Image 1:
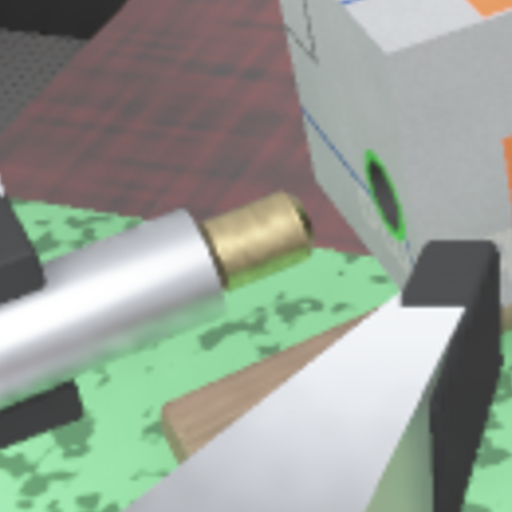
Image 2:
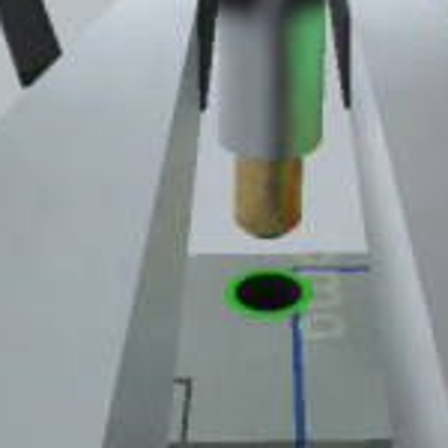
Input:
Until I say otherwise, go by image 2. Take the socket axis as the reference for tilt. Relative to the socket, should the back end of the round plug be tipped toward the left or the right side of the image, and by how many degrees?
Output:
Toward the left side, 2.0 degrees

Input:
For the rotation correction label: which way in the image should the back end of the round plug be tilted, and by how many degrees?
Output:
Left, 2.0°
